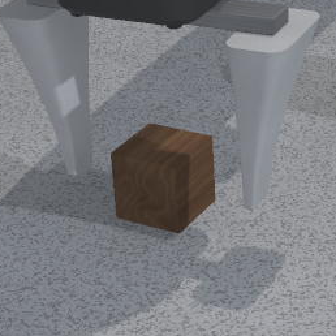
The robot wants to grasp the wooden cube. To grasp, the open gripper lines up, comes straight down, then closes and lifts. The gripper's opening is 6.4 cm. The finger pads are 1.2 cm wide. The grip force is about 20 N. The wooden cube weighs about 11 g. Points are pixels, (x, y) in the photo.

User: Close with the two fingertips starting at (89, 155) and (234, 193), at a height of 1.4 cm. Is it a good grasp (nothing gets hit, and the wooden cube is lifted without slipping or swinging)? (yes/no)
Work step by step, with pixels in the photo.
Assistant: Way in: clear.
The fingers overlap it by 1.3 cm from their tips.
Width at the pads: 2.6 cm
Once gripped, the pads press on it head-on.
Weight: about 11 g
Center of mass: (164, 177), 0.0 cm horizontally from the middle of where it's gripped
The pads can hold that.
Answer: yes
